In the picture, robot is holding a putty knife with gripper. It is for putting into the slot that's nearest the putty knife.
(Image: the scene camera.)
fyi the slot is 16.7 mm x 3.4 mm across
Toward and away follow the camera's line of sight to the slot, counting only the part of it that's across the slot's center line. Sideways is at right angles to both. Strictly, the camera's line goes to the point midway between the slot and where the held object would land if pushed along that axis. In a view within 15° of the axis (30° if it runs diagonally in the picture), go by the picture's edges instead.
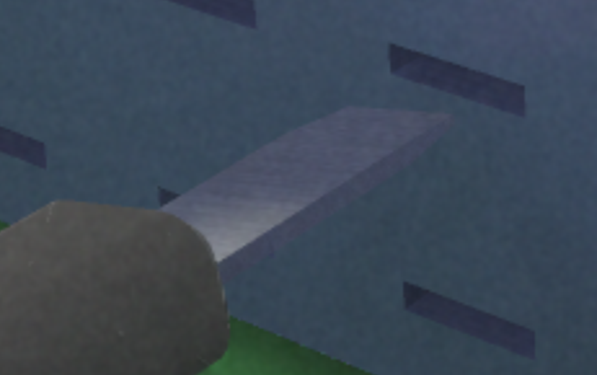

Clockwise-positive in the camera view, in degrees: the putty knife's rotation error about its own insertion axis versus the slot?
-13.0°
